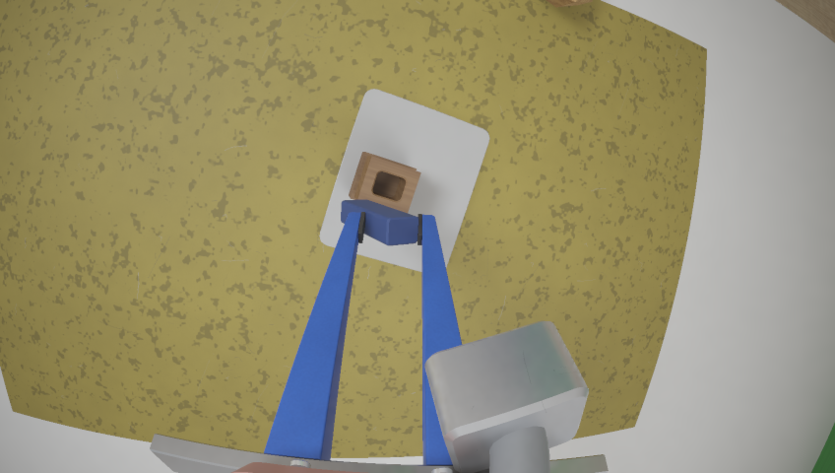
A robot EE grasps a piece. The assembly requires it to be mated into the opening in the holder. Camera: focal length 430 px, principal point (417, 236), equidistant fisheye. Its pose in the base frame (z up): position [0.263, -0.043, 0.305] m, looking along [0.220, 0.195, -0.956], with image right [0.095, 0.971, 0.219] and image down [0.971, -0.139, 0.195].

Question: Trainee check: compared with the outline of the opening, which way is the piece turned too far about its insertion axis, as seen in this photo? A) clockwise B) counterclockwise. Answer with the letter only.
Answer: B
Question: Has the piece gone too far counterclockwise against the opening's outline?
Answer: Yes
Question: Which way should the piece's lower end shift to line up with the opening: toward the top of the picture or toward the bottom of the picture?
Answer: Up
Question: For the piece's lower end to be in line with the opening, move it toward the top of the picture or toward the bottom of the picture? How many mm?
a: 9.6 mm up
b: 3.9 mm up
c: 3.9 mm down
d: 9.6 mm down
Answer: a
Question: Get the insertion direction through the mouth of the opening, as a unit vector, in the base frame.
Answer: [0.00, 0.00, -1.00]
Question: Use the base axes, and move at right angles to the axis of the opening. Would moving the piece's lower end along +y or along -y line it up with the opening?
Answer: +y
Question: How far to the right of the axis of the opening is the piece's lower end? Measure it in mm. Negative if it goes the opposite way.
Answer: -23.9
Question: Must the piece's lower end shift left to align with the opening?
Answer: No
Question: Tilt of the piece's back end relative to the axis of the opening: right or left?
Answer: Right
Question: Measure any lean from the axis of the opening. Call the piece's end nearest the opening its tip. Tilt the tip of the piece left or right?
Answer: Right
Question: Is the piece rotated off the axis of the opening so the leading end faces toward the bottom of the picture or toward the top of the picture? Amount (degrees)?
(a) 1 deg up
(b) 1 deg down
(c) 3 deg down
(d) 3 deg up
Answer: d
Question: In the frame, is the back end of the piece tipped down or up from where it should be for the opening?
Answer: down
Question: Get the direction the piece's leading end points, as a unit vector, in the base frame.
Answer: [-0.09, -0.33, -0.94]
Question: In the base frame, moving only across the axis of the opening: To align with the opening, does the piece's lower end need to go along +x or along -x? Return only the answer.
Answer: -x
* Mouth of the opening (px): (389, 186)
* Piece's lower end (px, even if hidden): (354, 210)
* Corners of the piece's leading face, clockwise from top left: (341, 201), (367, 200), (366, 220), (341, 221)
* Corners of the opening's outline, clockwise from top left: (378, 170), (407, 179), (400, 202), (371, 193)
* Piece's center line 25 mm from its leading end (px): (375, 219)
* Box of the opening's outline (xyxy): [371, 170, 407, 202]
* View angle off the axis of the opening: 10 deg
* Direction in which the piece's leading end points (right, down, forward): [-0.53, -0.22, 0.82]
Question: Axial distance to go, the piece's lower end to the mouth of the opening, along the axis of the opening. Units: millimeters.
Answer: Can't tell exactly when looking along the axis: about 29 to 56 mm. A look from the side would settle it.
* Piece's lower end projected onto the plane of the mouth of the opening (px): (350, 203)
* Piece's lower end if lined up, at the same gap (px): (398, 191)
